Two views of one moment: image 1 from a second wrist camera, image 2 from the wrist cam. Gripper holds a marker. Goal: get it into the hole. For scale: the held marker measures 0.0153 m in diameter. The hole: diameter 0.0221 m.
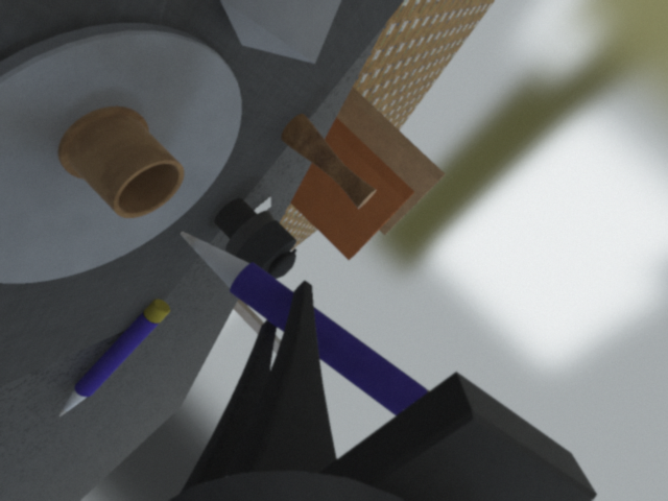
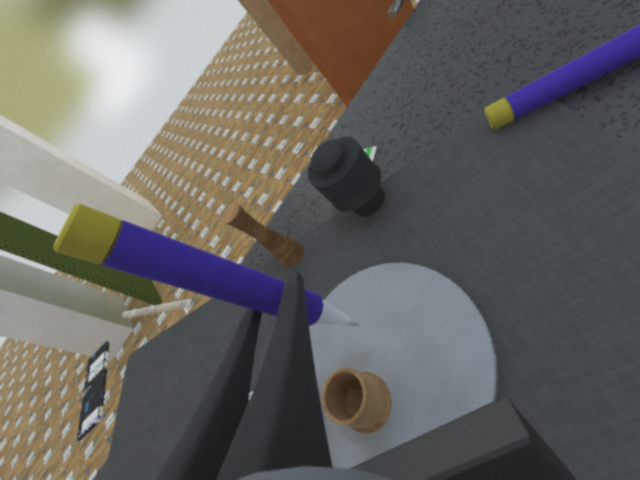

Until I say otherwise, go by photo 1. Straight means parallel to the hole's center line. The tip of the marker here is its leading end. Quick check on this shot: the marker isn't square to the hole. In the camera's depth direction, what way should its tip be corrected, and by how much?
Toward the camera, 5°
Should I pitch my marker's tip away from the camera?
No.
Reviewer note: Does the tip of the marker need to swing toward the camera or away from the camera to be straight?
The tip needs to swing 5° toward the camera.
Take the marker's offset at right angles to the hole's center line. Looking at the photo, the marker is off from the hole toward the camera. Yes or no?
No
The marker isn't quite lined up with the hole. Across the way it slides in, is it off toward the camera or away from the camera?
away
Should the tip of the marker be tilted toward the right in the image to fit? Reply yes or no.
yes
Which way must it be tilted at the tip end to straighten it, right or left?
right
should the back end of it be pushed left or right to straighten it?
left
